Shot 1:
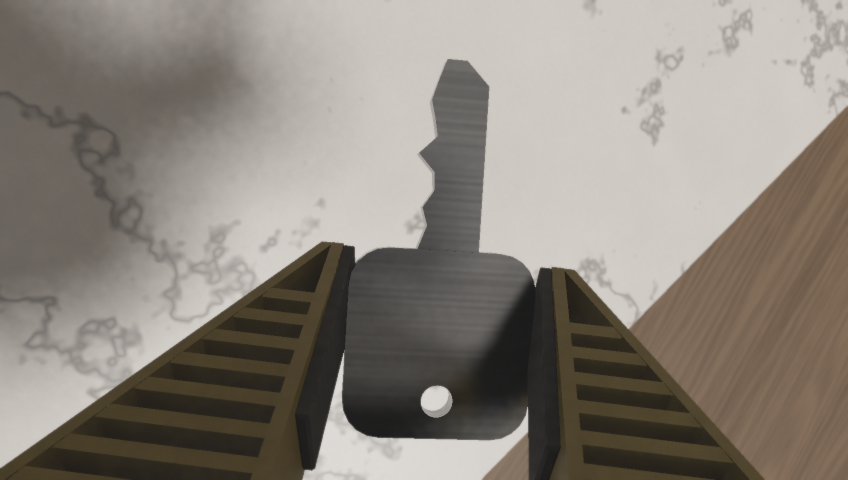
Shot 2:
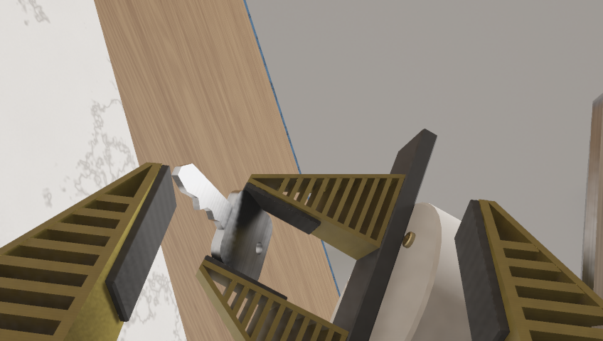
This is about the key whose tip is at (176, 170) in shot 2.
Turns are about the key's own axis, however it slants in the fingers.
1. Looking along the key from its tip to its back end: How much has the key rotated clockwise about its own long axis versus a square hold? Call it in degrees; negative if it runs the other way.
-10

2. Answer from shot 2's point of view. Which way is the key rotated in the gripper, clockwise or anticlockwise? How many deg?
anticlockwise, 10°

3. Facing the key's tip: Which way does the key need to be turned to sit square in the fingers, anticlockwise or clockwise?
clockwise

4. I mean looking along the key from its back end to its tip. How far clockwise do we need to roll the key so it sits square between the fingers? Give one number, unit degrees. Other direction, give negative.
-10
